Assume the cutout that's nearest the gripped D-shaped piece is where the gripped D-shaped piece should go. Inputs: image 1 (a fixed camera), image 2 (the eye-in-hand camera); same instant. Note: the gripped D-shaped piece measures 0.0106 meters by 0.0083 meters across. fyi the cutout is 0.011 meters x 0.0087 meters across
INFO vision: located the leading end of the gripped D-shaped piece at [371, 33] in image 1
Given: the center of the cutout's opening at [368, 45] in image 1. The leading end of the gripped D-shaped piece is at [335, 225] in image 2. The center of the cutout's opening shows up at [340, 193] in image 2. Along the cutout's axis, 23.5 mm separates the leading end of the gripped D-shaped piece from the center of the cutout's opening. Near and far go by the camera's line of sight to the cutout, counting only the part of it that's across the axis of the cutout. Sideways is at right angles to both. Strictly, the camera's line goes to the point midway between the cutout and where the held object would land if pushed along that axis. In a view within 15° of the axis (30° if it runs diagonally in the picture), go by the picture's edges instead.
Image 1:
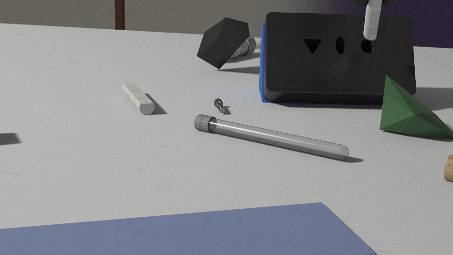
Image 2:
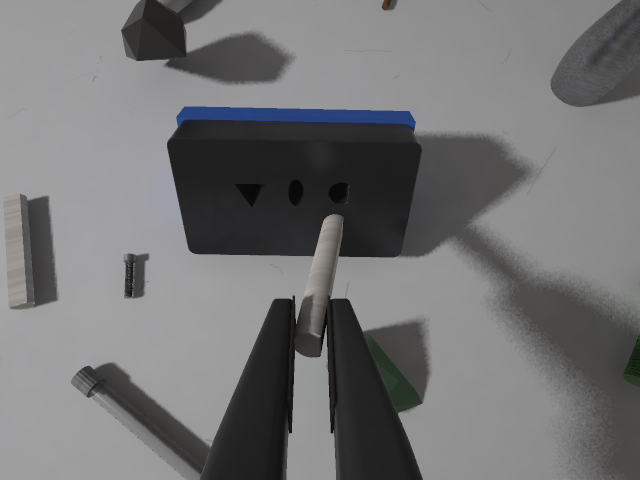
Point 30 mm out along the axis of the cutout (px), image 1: [378, 28]
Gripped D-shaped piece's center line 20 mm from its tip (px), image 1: [373, 20]
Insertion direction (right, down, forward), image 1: [-0.02, 0.28, 0.96]
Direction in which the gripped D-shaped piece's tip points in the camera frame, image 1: [0.14, 0.31, 0.94]
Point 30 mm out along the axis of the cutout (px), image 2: [345, 232]
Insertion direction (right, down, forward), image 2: [0.00, -0.60, 0.80]
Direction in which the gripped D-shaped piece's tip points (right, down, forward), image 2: [0.16, -0.57, 0.81]
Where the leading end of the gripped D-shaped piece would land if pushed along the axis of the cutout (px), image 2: [333, 195]
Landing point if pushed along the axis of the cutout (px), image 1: [363, 47]
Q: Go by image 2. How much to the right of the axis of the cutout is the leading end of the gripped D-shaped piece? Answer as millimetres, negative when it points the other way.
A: -3.6
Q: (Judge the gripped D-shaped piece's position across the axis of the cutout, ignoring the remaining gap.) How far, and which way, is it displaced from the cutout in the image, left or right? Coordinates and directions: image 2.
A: 3.6 mm left
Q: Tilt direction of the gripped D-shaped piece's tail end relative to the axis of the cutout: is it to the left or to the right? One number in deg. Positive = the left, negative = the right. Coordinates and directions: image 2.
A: 9
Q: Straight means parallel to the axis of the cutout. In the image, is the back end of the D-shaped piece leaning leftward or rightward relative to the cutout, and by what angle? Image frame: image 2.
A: Leftward, 9°
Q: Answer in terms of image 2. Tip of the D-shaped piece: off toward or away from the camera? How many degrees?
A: Away, 3°
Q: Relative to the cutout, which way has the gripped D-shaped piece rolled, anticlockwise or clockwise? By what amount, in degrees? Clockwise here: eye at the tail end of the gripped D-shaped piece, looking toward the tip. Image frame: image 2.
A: 1° anticlockwise
